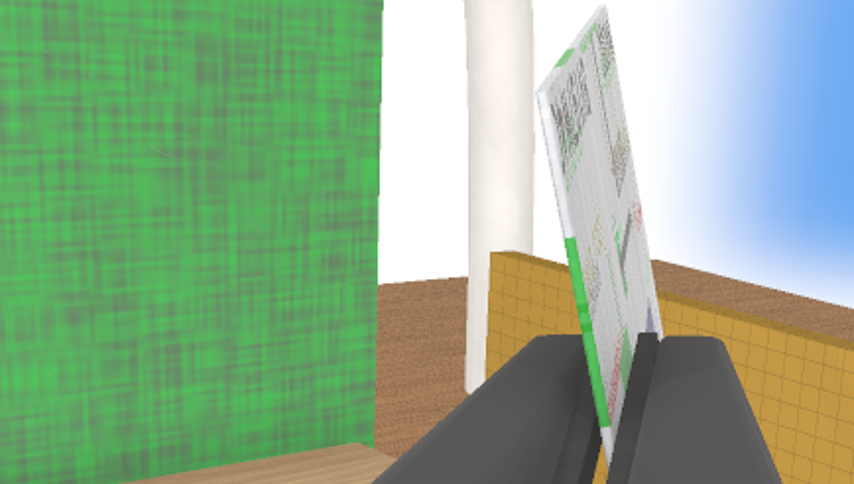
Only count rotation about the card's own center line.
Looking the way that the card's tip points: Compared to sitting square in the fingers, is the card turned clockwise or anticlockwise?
Anticlockwise
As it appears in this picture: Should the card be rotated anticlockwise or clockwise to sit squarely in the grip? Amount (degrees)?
Clockwise, 9 degrees
